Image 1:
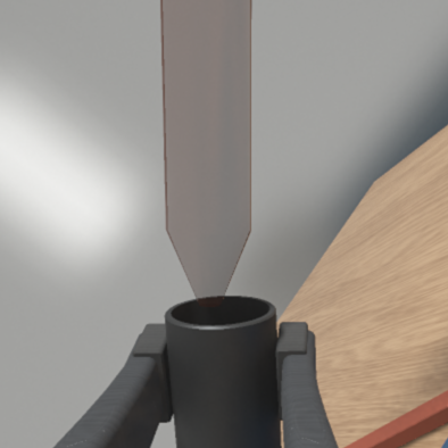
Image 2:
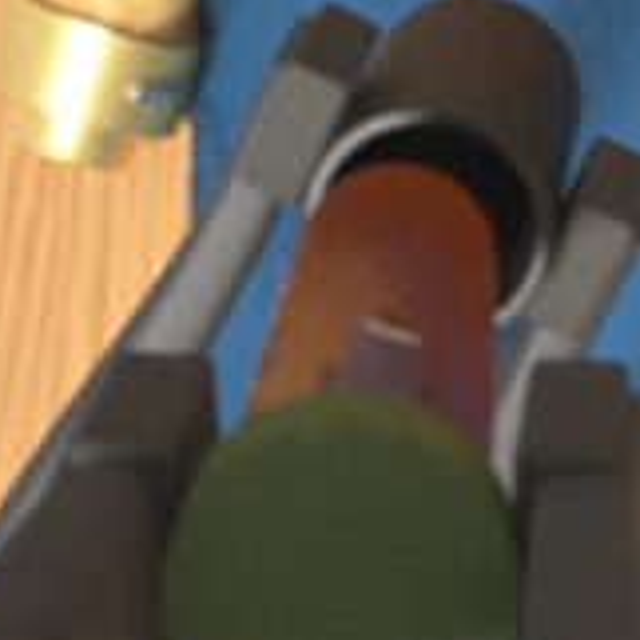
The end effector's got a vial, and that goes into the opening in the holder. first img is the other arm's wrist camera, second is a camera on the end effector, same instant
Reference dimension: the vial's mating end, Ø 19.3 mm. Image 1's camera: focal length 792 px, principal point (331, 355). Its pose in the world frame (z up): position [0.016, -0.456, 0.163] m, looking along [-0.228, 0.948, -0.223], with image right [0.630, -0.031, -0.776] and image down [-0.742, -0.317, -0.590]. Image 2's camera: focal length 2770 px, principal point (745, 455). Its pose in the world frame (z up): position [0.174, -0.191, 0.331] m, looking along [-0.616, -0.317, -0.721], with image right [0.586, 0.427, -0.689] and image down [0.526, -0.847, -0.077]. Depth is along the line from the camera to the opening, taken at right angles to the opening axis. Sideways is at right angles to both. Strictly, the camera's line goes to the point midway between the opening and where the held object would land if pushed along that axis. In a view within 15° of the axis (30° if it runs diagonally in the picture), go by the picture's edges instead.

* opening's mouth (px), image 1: (220, 310)
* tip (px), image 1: (209, 305)
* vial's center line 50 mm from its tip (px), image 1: (207, 79)
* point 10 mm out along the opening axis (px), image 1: (218, 268)
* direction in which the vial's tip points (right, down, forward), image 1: [-0.02, 0.97, 0.23]
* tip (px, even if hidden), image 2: (403, 223)
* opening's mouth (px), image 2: (427, 230)
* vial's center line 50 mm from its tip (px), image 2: (383, 350)
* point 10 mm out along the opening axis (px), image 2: (416, 260)
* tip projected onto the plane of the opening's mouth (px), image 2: (405, 219)
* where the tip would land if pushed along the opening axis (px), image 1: (210, 310)
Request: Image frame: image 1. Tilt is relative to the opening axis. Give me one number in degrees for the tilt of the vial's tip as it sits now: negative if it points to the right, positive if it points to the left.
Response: +3°
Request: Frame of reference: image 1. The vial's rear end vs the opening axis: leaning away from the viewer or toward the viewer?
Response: away
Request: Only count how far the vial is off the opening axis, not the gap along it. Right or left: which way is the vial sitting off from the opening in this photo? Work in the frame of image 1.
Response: left
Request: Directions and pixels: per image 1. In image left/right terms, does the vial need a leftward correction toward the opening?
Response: No
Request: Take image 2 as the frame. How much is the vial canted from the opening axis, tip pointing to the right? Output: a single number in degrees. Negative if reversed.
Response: -3
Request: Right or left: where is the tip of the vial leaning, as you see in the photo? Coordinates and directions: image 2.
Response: left
